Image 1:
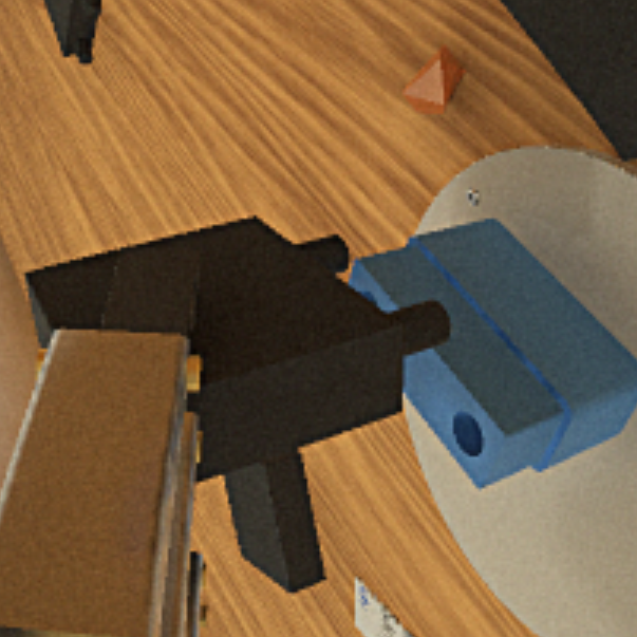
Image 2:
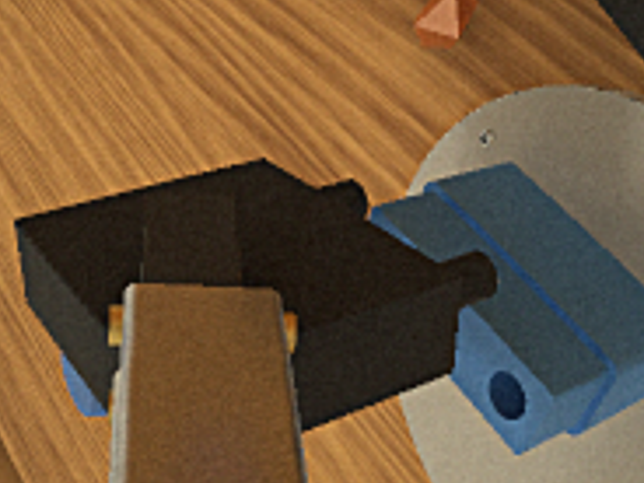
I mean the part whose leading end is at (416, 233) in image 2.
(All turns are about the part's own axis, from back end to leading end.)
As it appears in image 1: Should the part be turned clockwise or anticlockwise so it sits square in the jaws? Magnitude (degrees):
clockwise, 16 degrees

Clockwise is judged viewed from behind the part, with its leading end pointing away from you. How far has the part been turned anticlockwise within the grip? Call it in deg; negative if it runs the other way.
16

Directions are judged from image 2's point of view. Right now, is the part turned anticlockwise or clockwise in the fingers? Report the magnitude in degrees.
anticlockwise, 16 degrees

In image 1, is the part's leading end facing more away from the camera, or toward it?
away

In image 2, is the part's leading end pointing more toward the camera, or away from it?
away
